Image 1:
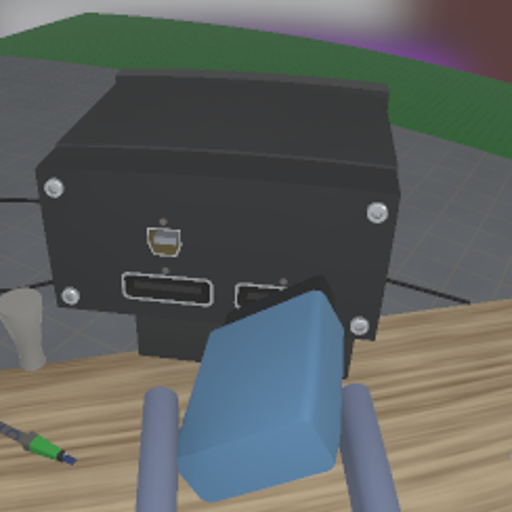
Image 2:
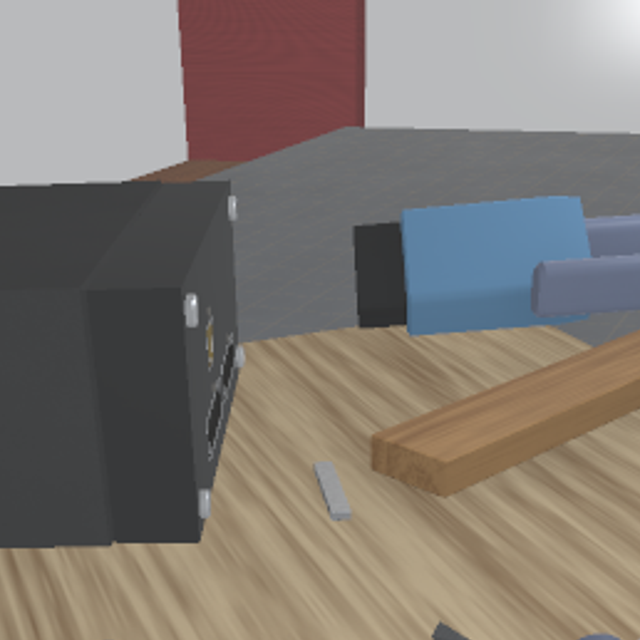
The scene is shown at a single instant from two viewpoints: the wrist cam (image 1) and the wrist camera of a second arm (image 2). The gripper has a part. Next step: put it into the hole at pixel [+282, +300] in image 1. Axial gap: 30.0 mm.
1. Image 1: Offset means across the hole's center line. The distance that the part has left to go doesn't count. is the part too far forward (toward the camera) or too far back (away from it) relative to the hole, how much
too far forward, 19.9 mm
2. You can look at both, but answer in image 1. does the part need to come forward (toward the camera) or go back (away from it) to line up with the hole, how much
back, 19.9 mm
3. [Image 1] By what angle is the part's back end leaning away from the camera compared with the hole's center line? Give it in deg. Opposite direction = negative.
-3
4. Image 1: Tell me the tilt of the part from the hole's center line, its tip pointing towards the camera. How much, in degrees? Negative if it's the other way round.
-3
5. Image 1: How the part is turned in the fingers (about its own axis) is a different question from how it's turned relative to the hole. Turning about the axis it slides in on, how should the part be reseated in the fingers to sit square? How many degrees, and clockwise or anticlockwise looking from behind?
31 degrees clockwise
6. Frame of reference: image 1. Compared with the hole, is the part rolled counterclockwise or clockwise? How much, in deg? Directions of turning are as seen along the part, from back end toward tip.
32° counterclockwise
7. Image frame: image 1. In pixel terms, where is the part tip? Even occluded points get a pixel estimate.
[280, 306]
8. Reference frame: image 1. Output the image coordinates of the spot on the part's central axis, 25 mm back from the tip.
[268, 373]
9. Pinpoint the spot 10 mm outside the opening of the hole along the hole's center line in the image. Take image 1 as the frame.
[278, 321]
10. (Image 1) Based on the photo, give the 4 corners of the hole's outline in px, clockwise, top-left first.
[237, 284], [328, 294], [325, 316], [237, 307]
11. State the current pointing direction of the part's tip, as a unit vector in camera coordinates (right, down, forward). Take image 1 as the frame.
[0.19, -0.59, 0.78]
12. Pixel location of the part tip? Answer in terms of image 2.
[355, 277]
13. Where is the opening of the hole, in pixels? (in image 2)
[228, 365]
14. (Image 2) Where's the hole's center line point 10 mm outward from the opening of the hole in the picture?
[270, 365]
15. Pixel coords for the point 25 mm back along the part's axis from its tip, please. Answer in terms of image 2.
[467, 267]
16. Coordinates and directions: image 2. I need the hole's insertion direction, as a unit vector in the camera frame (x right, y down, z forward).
[-1.00, 0.00, 0.08]
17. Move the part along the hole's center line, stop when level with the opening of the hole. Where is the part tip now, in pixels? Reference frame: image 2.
[224, 280]
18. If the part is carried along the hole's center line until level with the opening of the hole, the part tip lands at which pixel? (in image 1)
[290, 241]
